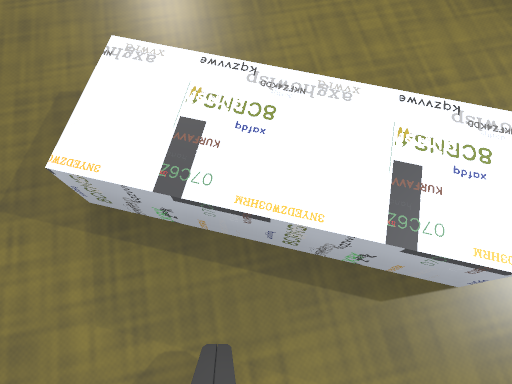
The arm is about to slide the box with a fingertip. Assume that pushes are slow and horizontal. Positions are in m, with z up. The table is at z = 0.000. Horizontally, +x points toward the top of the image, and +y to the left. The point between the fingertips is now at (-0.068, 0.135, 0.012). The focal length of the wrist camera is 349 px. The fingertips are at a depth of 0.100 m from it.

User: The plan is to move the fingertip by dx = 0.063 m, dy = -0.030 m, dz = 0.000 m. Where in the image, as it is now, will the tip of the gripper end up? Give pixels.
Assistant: (311, 154)

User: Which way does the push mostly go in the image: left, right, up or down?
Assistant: up

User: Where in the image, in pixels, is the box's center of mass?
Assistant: (284, 160)

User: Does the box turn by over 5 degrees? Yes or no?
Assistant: Yes

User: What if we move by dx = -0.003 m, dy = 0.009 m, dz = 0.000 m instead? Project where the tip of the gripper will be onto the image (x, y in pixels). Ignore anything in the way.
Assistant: (184, 361)
